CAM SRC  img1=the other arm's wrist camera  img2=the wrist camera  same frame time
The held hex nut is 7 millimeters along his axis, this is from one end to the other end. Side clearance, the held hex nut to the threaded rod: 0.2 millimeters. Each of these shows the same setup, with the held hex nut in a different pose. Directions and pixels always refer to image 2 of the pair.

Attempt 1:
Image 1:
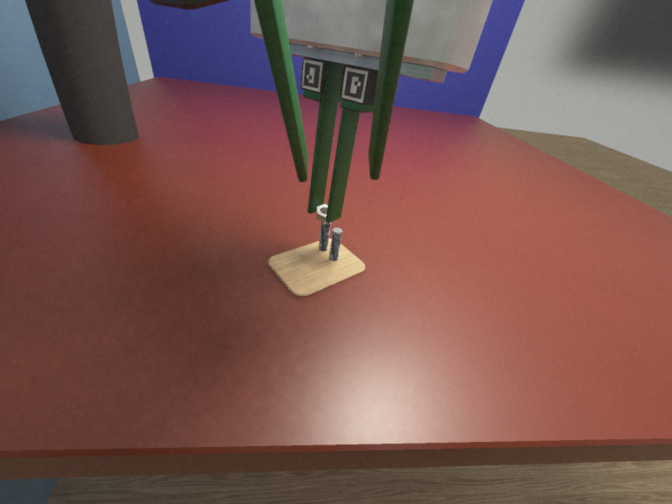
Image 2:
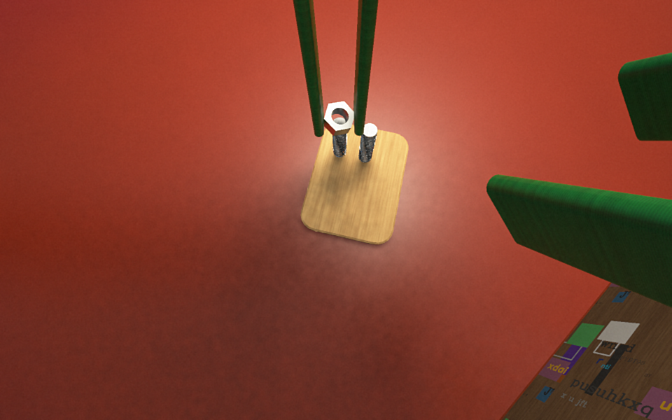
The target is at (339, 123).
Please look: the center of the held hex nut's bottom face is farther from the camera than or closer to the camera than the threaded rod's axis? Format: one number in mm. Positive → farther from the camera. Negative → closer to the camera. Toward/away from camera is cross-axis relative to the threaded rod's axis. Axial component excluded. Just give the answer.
-1.8
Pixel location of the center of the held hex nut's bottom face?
(337, 122)
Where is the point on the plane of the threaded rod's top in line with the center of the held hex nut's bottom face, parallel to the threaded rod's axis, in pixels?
(337, 127)
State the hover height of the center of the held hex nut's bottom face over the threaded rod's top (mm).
4.0 mm

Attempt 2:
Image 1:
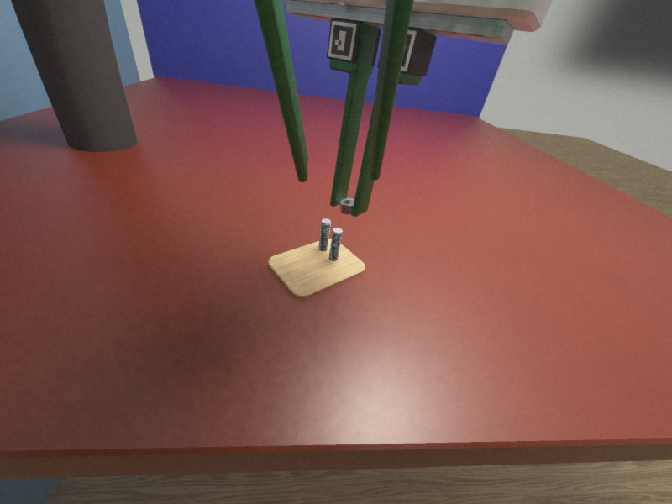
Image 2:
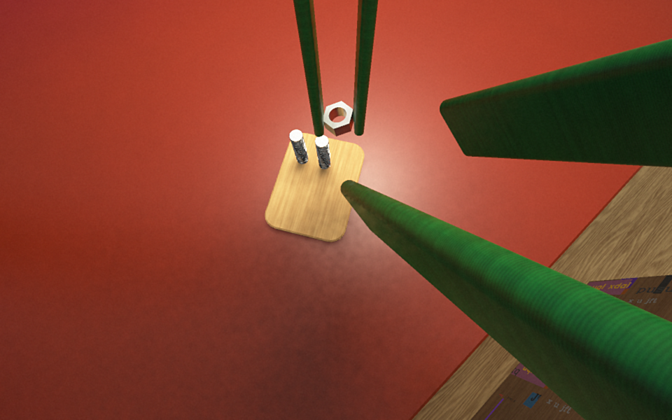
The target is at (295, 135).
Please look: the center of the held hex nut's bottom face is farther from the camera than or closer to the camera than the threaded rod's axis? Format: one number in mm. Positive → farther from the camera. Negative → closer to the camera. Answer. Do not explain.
-12.4
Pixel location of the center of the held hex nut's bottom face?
(340, 123)
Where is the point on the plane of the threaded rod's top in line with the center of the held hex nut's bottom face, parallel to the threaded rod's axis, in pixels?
(340, 148)
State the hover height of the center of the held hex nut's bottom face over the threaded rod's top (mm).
23.0 mm

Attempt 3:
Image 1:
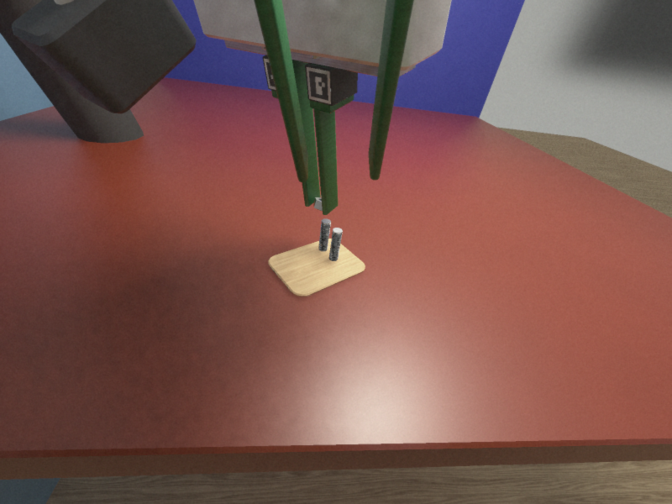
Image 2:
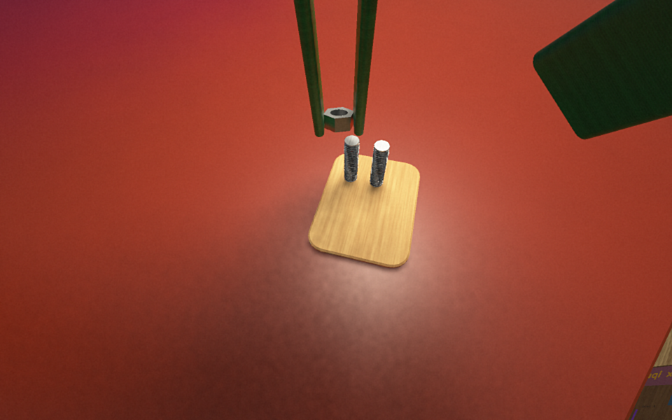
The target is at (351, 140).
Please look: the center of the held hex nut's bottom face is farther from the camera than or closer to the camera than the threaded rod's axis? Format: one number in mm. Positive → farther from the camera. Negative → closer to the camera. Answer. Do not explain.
0.0
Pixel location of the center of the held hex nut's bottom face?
(338, 126)
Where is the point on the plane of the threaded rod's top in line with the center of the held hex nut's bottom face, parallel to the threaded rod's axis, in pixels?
(339, 140)
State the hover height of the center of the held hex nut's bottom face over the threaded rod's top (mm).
8.5 mm

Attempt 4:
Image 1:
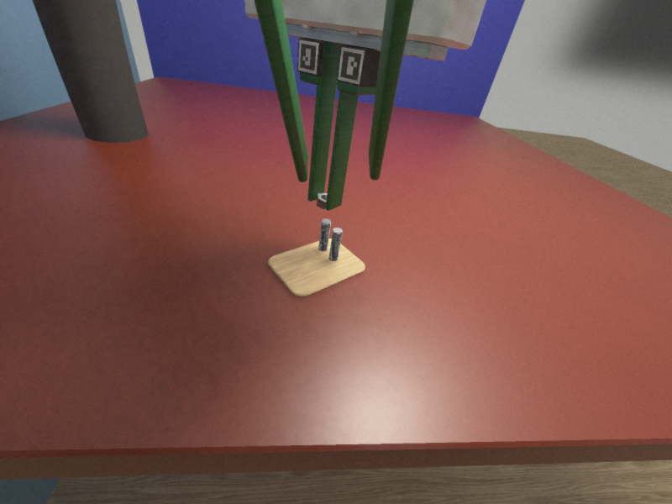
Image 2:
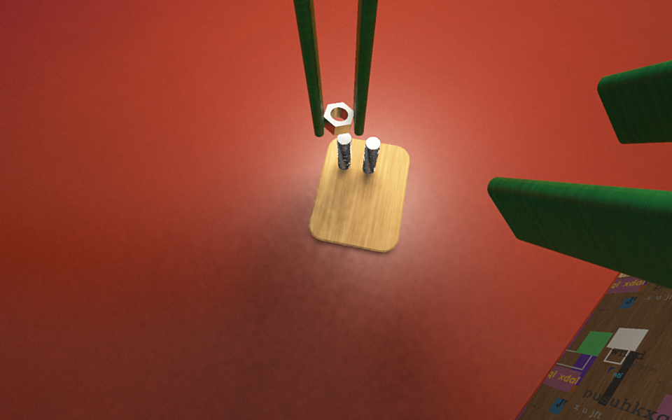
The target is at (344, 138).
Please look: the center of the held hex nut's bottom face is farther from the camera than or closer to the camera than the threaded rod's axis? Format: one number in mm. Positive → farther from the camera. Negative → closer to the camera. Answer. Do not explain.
-0.7
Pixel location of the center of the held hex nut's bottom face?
(337, 124)
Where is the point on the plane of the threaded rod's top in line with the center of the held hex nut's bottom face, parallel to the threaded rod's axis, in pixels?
(338, 139)
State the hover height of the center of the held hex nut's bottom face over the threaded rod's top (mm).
13.1 mm

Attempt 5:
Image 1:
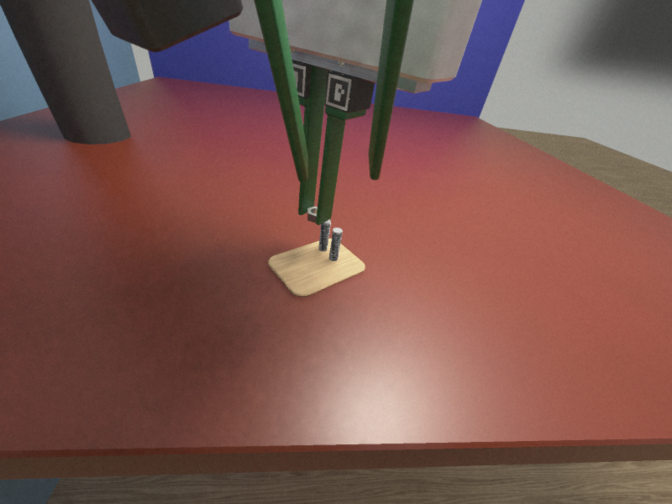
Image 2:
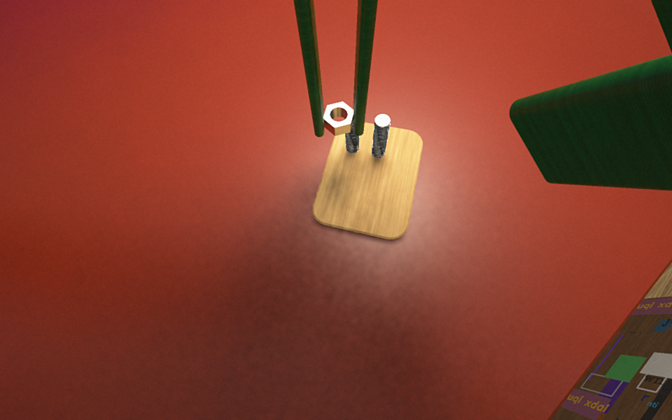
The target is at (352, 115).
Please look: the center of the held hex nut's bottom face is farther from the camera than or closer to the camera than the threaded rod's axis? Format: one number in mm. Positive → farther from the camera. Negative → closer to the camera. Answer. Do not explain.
-6.3
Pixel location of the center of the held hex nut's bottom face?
(339, 123)
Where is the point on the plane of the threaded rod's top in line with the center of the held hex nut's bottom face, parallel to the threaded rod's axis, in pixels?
(339, 126)
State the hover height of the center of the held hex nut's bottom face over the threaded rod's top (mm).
1.9 mm
